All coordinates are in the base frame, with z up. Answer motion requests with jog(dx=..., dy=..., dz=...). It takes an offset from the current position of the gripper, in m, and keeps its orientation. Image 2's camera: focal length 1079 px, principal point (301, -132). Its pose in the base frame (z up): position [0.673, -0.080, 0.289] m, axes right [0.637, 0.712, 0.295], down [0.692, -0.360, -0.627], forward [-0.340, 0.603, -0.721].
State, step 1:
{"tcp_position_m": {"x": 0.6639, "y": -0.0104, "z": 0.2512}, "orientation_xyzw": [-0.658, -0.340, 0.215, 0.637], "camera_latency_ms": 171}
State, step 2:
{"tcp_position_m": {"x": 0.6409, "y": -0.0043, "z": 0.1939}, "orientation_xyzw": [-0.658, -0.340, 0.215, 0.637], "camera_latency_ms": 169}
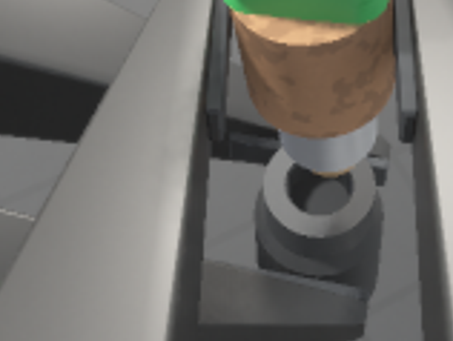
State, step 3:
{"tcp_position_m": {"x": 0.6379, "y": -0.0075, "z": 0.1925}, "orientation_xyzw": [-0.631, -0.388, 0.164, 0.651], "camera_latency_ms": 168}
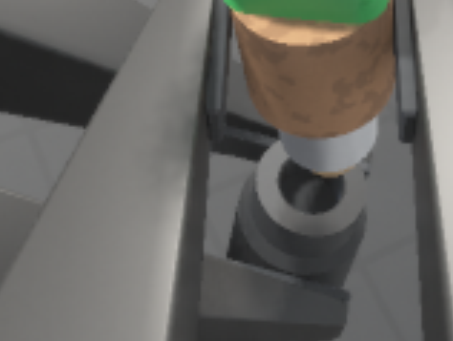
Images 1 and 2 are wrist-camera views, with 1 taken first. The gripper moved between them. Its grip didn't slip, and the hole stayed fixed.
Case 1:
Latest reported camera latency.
168 ms
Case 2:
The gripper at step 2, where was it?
{"x": 0.6409, "y": -0.0043, "z": 0.1939}
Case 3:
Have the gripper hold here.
jog(dx=0.0000, dy=0.0000, dz=0.0000)
